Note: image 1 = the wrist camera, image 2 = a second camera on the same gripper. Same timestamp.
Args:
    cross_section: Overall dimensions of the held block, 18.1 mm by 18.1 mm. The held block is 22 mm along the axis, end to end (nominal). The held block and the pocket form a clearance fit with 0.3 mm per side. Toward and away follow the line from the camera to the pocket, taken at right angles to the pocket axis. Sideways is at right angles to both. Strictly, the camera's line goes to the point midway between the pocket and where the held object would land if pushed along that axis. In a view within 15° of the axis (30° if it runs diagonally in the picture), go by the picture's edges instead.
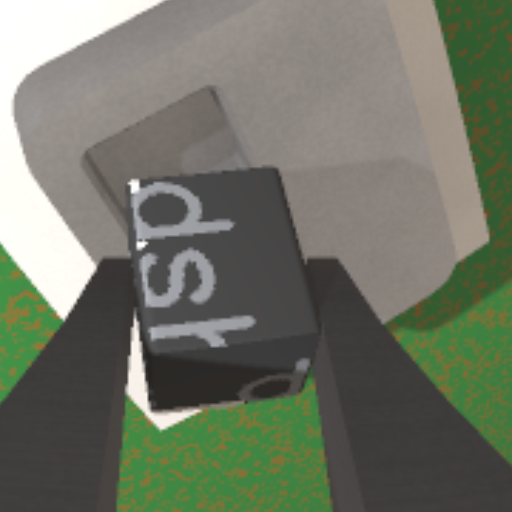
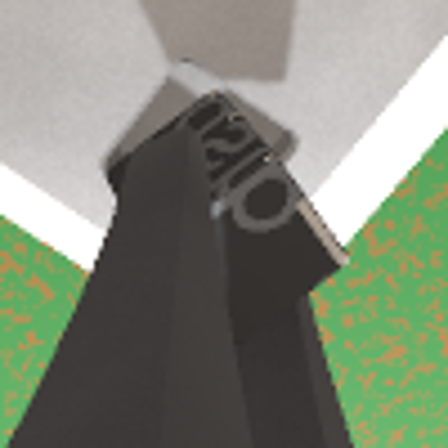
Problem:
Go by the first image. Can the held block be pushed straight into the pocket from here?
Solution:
No. Tilt the held block's back end 15° right and 11° closer to the camera, pivoting on its leading end. Twist it 20° counterclockwise, as seen from its back end. Then guide it straight in.
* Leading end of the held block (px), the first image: (200, 215)
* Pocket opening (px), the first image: (176, 172)
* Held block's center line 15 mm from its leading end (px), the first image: (221, 321)
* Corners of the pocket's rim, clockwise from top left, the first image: (83, 157), (214, 87), (261, 184), (142, 248)
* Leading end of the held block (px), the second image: (197, 179)
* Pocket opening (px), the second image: (199, 153)
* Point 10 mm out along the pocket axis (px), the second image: (195, 183)
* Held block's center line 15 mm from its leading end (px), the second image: (232, 229)
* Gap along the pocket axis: 0.0091 m
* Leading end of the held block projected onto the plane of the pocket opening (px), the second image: (200, 151)
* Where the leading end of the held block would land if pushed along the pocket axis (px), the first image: (177, 173)
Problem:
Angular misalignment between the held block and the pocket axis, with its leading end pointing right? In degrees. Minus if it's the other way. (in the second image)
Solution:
-18
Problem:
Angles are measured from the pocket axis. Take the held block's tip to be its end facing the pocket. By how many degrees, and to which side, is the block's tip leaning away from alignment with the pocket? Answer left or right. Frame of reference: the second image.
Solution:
18 degrees, left
